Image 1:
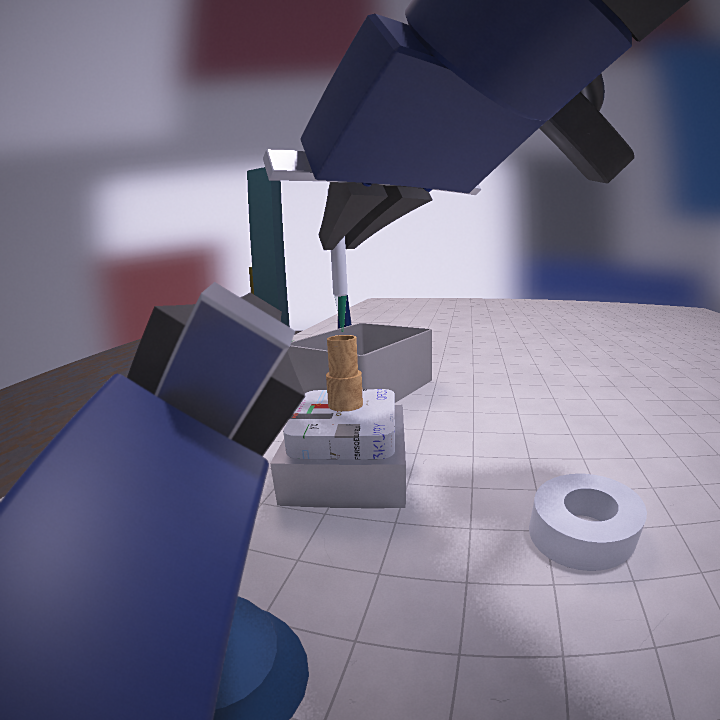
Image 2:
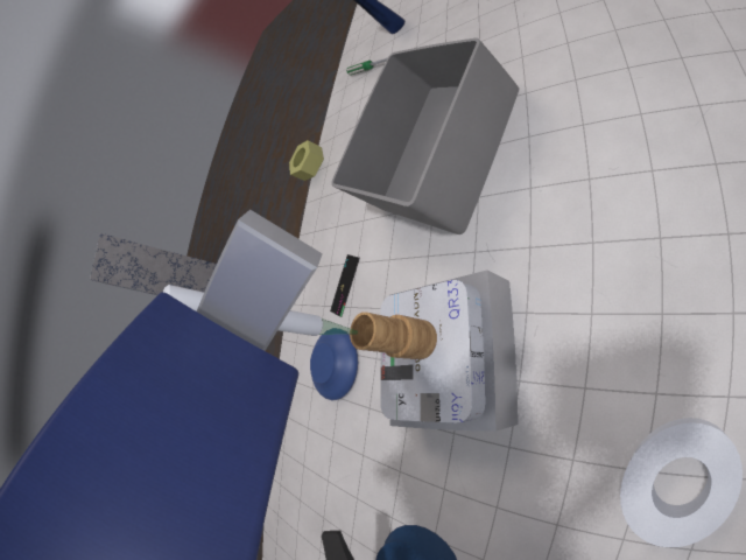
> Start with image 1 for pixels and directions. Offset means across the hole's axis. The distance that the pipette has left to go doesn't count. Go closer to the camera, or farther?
Farther.

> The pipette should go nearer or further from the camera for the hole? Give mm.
Further, 1.3 mm.

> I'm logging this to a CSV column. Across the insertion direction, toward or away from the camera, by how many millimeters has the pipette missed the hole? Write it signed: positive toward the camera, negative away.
1.3
